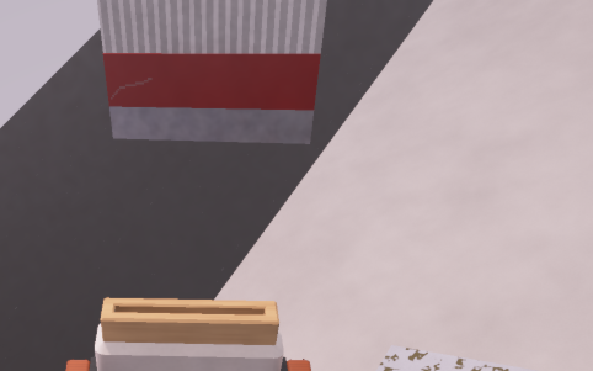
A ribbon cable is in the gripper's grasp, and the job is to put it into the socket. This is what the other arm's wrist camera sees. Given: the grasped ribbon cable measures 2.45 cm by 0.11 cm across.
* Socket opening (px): (189, 309)
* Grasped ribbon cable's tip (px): (209, 139)
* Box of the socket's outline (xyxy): [114, 304, 265, 314]
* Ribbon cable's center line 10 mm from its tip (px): (208, 52)
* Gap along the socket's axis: 31.1 mm
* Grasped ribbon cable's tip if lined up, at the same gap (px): (195, 122)
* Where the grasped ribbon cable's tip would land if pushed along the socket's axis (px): (200, 328)

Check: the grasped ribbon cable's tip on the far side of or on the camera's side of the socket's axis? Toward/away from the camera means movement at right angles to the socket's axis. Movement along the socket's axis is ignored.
Camera's side

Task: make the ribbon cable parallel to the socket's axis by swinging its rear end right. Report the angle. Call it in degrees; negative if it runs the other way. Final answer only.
3

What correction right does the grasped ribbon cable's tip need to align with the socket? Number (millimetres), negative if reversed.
-1.9

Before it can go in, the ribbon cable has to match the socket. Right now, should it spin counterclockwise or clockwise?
counterclockwise
